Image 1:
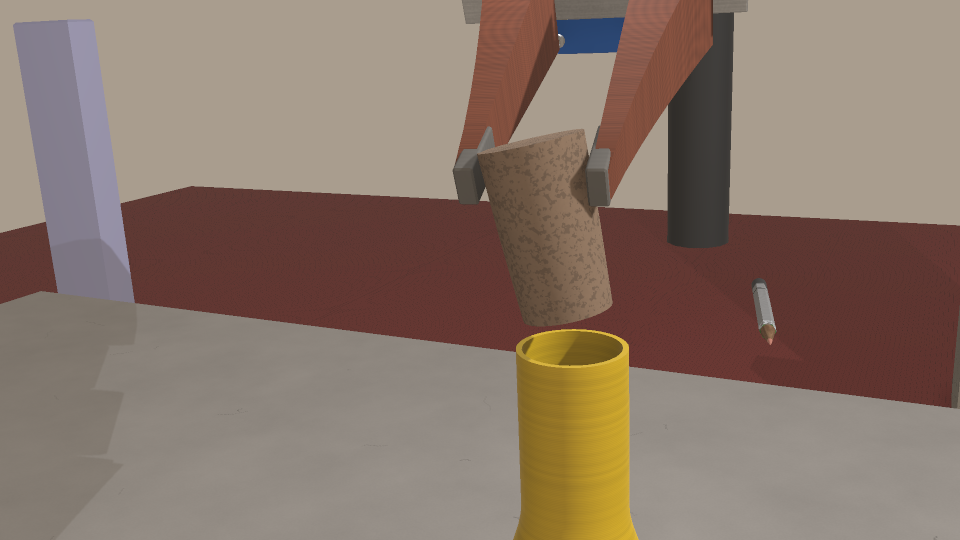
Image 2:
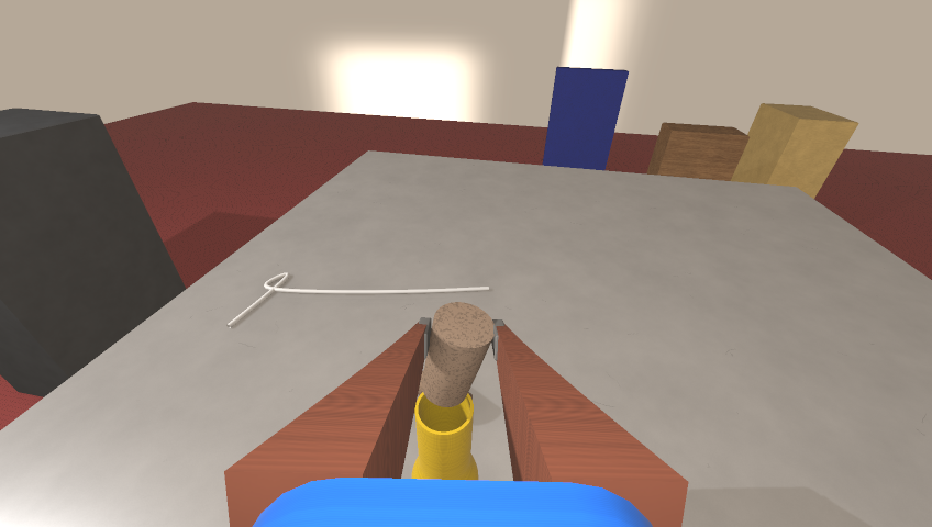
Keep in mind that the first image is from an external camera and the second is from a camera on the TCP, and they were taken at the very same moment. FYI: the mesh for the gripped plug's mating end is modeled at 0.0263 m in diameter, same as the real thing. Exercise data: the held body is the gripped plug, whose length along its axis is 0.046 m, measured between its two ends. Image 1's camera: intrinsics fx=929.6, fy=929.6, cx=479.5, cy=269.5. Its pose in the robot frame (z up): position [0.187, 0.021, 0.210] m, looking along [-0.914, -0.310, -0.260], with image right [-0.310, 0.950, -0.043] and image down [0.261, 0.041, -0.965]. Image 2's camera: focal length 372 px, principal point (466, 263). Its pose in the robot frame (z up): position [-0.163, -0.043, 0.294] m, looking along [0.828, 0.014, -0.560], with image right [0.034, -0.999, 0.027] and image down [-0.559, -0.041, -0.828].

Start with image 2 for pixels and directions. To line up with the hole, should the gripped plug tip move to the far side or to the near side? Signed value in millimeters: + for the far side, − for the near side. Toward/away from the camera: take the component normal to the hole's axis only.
-4.2
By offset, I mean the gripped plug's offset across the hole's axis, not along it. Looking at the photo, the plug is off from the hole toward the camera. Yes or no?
No
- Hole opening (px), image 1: (572, 347)
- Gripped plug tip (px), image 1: (567, 311)
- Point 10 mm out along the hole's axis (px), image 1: (571, 312)
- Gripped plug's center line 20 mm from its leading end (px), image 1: (551, 238)
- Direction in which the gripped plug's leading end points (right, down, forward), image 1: [0.23, 0.96, 0.18]
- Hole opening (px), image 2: (444, 407)
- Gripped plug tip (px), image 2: (445, 386)
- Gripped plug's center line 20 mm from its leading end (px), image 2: (452, 360)
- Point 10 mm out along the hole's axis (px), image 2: (444, 395)
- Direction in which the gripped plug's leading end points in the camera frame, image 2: [-0.22, 0.80, 0.56]
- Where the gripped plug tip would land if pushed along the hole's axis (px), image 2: (445, 400)
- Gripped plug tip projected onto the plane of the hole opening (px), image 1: (568, 352)
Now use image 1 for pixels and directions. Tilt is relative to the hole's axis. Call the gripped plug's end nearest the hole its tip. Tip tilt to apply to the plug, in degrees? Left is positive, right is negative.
+11°
